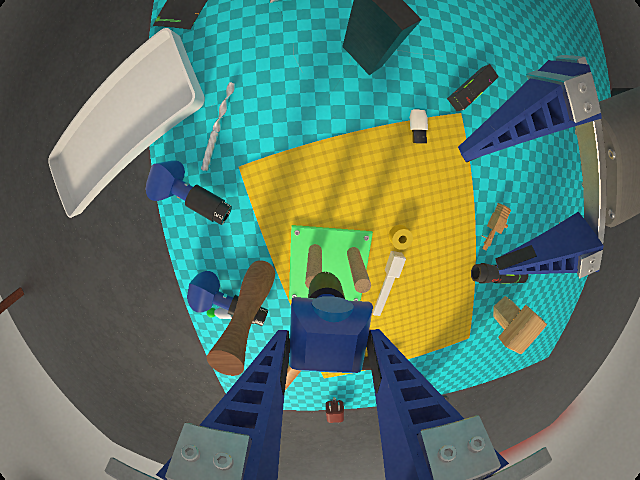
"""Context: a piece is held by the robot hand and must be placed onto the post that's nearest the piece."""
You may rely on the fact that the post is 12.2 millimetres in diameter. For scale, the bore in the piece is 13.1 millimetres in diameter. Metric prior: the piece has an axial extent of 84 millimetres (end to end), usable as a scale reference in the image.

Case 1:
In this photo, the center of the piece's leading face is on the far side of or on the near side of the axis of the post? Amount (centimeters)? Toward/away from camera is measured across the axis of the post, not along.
Near side, 0.01 cm
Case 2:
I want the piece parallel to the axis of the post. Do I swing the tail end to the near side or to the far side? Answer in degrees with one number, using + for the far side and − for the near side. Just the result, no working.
13.3
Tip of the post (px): [313, 283]
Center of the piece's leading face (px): [325, 284]
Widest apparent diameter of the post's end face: 17 px
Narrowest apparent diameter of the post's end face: 15 px
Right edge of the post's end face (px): [322, 283]
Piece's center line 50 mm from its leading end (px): [327, 315]
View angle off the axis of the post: 31.4 degrees
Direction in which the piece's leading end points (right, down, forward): [0.00, -0.14, 0.99]
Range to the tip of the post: 17.5 cm
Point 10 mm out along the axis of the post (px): [313, 290]
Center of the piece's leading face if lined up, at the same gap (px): [313, 284]
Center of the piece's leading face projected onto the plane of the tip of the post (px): [325, 283]
